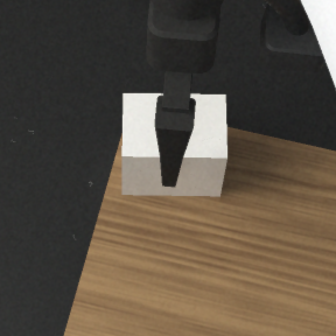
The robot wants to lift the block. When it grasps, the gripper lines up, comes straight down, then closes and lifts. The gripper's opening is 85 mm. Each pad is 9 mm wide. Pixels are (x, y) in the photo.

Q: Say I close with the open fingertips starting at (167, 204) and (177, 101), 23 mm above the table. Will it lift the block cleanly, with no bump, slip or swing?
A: Yes
